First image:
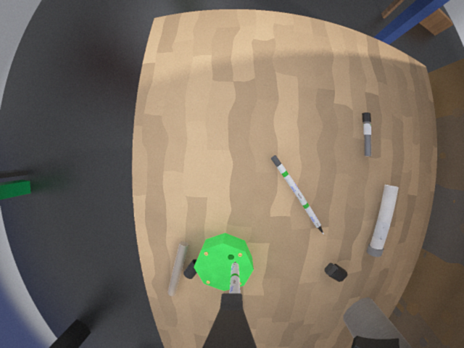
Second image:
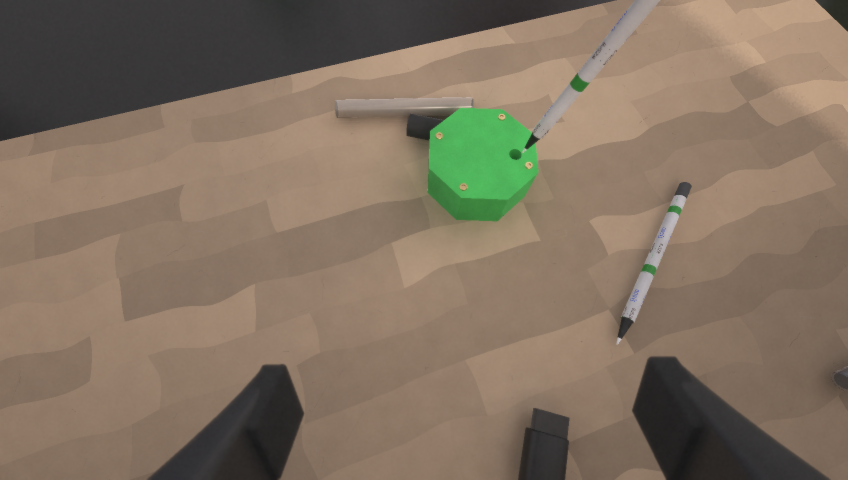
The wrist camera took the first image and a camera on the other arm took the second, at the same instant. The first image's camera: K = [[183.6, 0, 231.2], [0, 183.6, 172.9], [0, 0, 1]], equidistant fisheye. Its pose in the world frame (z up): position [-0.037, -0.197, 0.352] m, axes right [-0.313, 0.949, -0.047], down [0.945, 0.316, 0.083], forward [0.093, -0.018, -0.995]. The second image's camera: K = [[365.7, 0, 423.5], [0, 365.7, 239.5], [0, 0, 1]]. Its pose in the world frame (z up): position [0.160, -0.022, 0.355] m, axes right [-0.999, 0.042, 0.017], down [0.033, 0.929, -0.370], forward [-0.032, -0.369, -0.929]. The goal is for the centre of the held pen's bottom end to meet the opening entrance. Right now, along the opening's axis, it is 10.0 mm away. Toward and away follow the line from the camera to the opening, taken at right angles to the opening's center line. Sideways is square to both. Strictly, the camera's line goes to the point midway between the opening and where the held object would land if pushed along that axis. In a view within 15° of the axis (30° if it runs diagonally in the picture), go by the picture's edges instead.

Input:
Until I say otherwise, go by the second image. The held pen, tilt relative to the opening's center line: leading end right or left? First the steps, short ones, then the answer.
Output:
Leading end at (522, 152)
50 mm back along its center line: (569, 95)
If it were straight, that would be at (547, 97)
The difference has a component of 19.8 px right
At about 1.88 px/mm, that's 19.8 / 1.88 = 10.5 mm
Its tail end leans asin(10.5 / 50) = 12° that way, so its leading end points left
Final answer: Left

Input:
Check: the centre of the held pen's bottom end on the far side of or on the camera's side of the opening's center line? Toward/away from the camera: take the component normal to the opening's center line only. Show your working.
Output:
The second image: leading end at (522, 152), opening at (515, 154)
The first image: leading end at (235, 261), opening at (230, 257)
Let g be the gap along the axis, d the offset away from the second image's camera, and s the offset to the right in the second image
s ≈ 3.9 mm
In the second image it looks 2.7 mm out along the axis: 0.61 g + 0.79 d - 0.01 s = 2.7
In the first image it looks 5.0 mm out along the axis: 0.52 g - 0.56 d - 0.65 s = 5.0
Solving: g = 10.0 mm, d = -4.2 mm
Final answer: Camera's side

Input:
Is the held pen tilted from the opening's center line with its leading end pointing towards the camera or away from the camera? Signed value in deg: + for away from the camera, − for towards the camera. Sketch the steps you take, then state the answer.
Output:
Leading end at (522, 152)
50 mm back along its center line: (569, 95)
If it were straight, that would be at (547, 97)
The difference has a component of 12.6 px away from the camera
At about 1.41 px/mm, that's 12.6 / 1.41 = 8.9 mm
Its tail end leans asin(8.9 / 50) = 10° that way, so its leading end points towards the camera
Final answer: -10
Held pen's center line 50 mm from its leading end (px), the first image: (235, 275)
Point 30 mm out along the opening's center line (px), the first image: (229, 270)
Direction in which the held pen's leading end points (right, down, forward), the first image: [0.02, 0.19, 0.98]
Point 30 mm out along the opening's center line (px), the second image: (527, 125)
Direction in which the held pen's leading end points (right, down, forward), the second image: [-0.28, 0.42, 0.86]
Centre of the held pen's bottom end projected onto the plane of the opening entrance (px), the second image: (518, 161)
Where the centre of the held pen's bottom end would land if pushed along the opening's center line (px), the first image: (235, 257)
